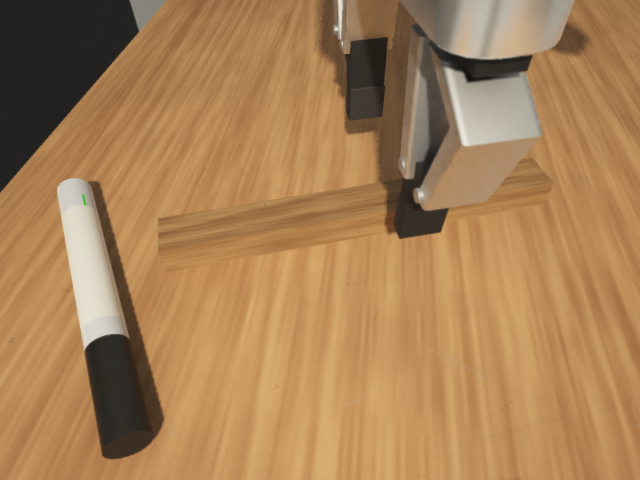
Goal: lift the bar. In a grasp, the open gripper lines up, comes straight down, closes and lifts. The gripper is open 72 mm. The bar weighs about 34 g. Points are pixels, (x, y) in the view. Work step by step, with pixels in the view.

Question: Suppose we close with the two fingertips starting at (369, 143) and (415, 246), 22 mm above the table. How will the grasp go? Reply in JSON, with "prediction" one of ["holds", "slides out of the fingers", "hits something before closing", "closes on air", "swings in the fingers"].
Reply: Way in: clear.
Between the pads: nothing. They close 8 mm short of it.
Answer: {"prediction": "closes on air"}
